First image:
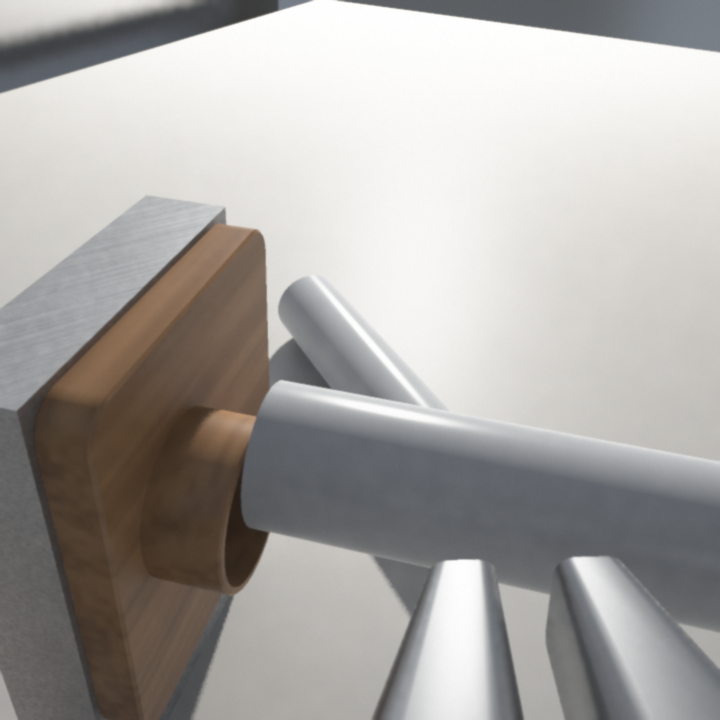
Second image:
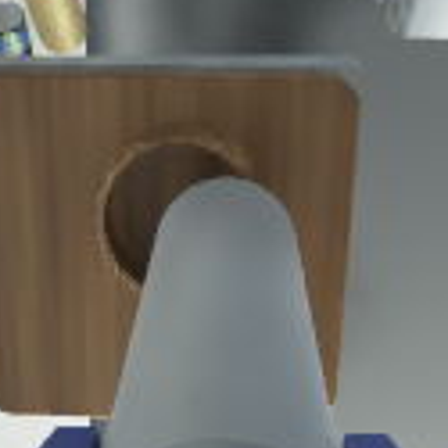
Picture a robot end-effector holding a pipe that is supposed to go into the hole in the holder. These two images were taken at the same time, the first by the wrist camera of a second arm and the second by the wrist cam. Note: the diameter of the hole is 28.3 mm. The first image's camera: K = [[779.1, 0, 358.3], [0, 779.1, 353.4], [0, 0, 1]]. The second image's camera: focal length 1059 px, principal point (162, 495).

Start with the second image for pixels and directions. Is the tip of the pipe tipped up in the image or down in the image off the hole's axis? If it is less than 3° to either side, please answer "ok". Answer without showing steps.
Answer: ok
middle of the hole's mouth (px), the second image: (179, 221)
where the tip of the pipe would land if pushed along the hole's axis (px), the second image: (225, 247)
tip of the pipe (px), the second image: (225, 249)

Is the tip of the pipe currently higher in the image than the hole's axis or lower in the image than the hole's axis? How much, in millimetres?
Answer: lower, 4.7 mm
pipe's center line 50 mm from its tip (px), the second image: (223, 340)
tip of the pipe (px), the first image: (268, 453)
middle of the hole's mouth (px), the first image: (255, 506)
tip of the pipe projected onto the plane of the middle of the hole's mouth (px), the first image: (263, 452)
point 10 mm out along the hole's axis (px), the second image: (176, 235)
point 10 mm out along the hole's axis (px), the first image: (308, 518)
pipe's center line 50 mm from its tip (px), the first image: (555, 512)

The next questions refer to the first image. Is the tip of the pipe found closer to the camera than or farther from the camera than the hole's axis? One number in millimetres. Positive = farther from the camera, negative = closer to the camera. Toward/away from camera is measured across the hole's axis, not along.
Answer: -2.8
